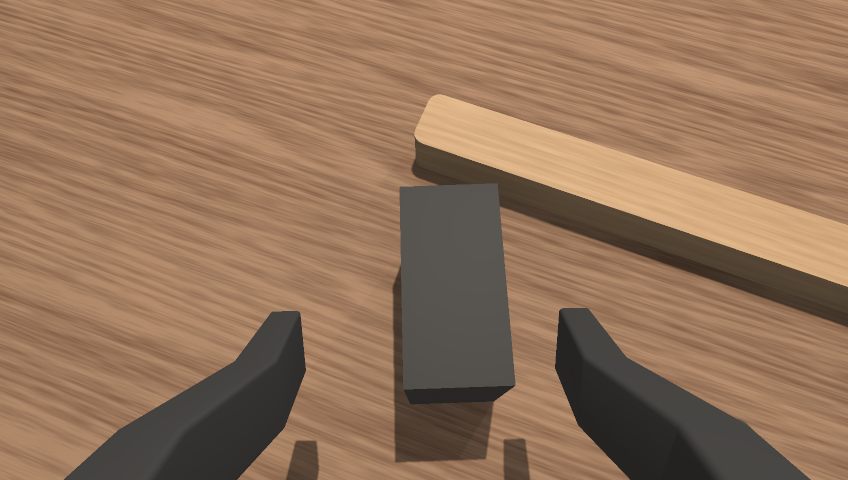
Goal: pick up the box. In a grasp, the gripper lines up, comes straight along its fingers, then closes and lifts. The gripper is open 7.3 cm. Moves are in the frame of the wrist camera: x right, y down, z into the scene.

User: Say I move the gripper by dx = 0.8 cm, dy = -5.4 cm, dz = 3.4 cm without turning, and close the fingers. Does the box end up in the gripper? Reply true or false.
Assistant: false
